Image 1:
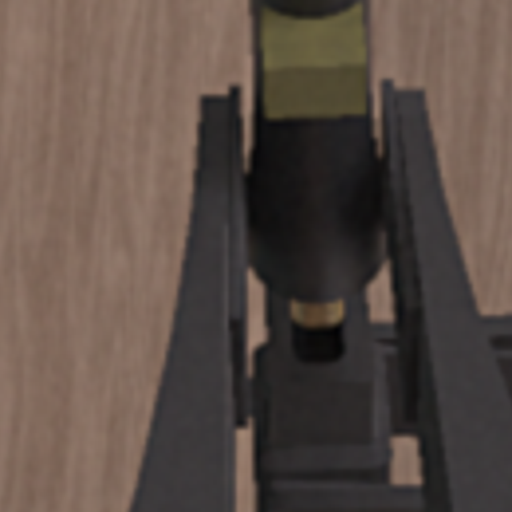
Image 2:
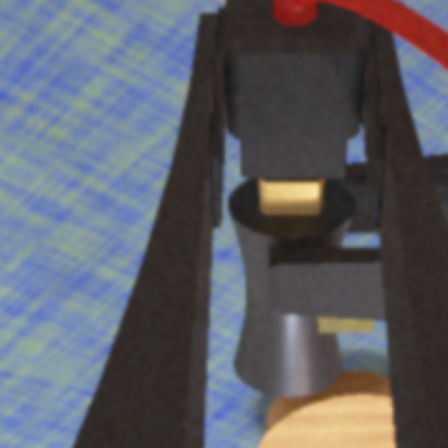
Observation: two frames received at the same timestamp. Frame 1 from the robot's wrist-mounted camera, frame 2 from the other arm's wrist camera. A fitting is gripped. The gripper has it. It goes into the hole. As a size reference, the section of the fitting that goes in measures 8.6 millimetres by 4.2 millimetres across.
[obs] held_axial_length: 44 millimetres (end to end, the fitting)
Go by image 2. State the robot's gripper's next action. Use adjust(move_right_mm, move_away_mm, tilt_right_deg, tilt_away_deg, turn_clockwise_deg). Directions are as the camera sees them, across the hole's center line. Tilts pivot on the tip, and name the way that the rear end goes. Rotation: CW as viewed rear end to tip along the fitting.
adjust(0.1, 0.0, 0, 0, 0)
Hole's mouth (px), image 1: (318, 328)
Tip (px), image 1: (316, 293)
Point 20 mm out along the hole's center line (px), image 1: (313, 136)
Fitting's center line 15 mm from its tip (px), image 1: (313, 147)
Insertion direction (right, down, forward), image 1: [0.02, 0.78, 0.63]
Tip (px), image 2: (291, 172)
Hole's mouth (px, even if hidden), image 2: (292, 152)
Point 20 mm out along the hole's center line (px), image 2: (291, 250)
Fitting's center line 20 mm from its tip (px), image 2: (290, 267)
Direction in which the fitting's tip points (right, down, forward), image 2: [0.00, -0.72, -0.69]
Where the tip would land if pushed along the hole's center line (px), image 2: (292, 152)
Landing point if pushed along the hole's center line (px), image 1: (317, 327)
